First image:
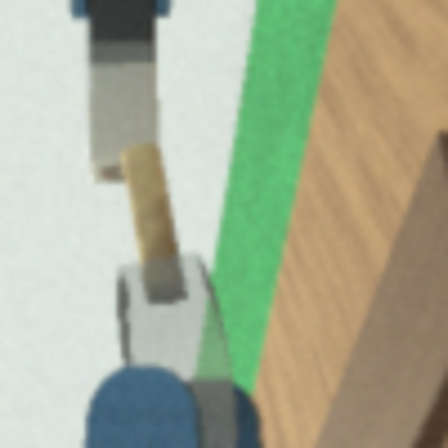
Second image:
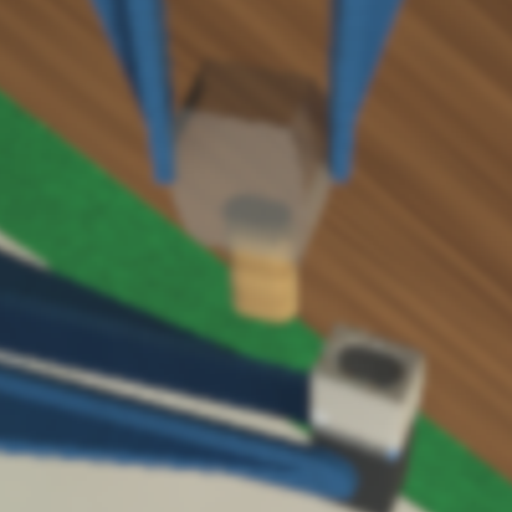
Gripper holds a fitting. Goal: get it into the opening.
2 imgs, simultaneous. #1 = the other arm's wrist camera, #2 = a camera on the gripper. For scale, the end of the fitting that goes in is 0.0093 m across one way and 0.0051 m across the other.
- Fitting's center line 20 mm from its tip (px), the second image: (256,204)
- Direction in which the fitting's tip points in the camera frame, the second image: [0.04, 0.58, 0.81]
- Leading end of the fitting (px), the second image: (266,305)

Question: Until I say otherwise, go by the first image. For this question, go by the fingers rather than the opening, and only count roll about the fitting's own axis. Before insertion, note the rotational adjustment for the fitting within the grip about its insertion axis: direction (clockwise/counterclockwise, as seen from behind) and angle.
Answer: Counterclockwise, 20°
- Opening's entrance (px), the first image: (124,173)

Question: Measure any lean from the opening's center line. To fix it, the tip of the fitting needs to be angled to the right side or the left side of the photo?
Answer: It needs to be angled to the right side.
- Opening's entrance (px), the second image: (369,363)

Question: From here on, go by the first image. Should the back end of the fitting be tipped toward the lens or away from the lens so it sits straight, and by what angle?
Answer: Away from the lens, 6°

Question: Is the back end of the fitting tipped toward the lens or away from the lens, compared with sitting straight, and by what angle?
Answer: Toward the lens, 6°
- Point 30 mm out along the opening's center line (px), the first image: (128,388)
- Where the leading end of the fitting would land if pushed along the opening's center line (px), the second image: (266,311)

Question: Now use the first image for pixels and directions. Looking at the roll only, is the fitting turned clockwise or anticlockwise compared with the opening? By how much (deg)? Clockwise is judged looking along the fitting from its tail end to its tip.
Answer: 4° anticlockwise

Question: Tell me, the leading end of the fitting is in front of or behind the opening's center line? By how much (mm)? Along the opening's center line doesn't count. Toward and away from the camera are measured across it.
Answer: 16.5 mm in front

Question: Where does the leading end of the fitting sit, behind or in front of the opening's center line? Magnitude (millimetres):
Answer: 16.5 mm in front

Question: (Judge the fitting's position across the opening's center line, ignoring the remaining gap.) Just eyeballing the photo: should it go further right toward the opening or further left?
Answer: It should go further left.

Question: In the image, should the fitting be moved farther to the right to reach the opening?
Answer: No
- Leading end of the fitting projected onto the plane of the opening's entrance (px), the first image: (141,141)
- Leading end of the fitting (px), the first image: (142,155)
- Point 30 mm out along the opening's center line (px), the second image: (379,243)
